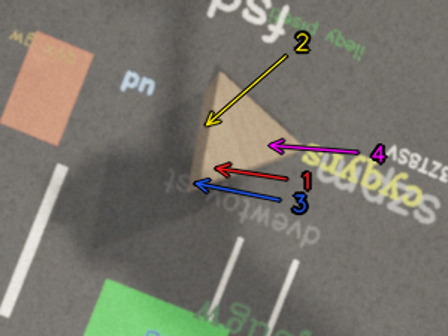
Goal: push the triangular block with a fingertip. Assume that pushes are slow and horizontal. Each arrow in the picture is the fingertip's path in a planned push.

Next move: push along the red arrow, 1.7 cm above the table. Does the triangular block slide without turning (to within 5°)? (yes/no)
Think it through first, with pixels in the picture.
The push goes from (286, 178) to (217, 168).
In the picture, it goes mostly left.
The center of mass is at (232, 141).
The push's line passes below the center of mass.
Pushing left, below the center of mass, turns it clockwise.
Answer: no
